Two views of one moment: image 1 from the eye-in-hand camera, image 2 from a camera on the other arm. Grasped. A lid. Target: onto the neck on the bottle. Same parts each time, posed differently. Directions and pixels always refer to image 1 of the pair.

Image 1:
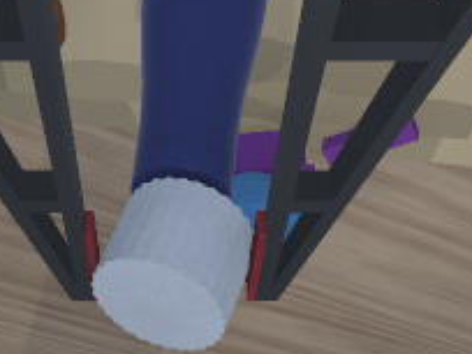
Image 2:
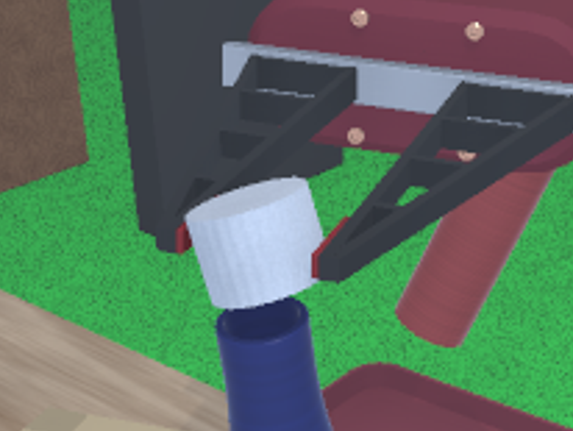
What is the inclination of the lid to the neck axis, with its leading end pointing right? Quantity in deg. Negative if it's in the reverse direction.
+14

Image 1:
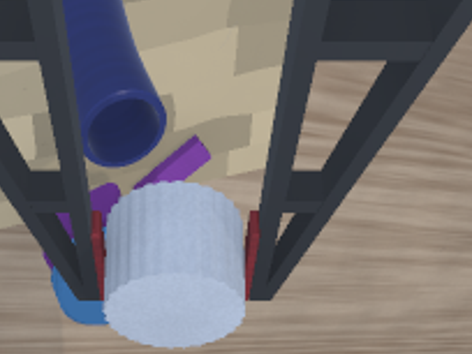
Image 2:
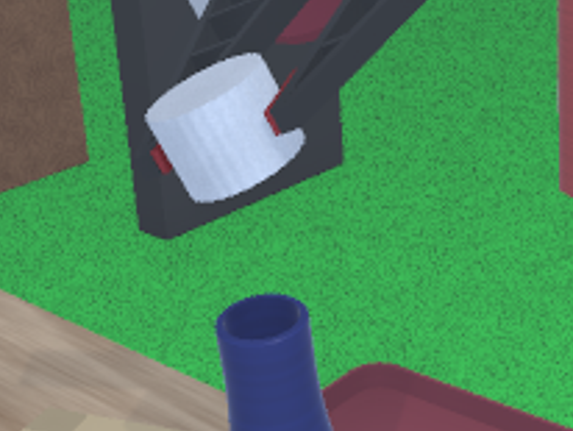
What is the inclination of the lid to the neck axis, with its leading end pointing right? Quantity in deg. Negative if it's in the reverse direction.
+20

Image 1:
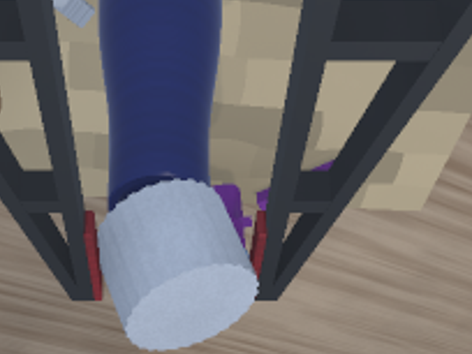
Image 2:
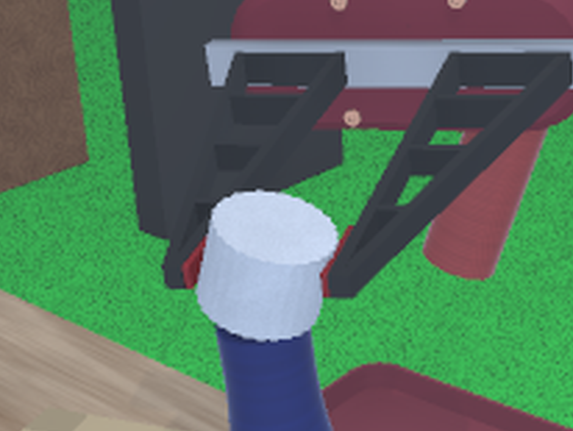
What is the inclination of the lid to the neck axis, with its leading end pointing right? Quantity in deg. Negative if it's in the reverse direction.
-19

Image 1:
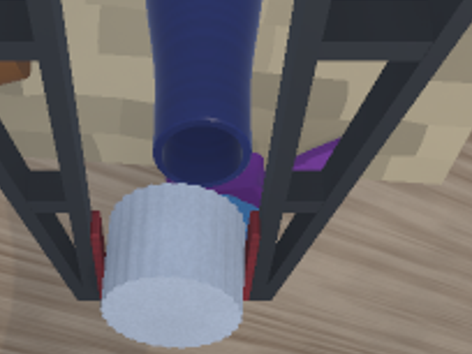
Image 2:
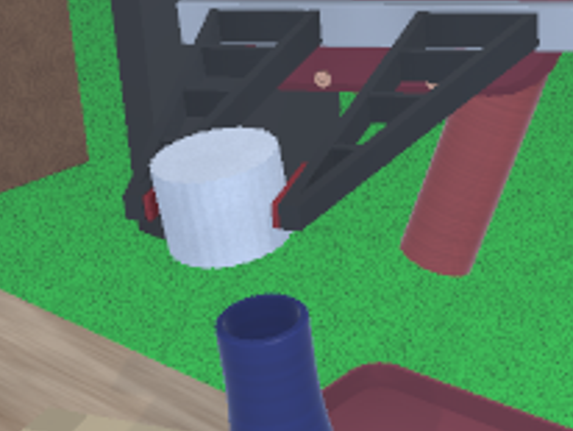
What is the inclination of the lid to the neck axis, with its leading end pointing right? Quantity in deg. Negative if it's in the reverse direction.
+2
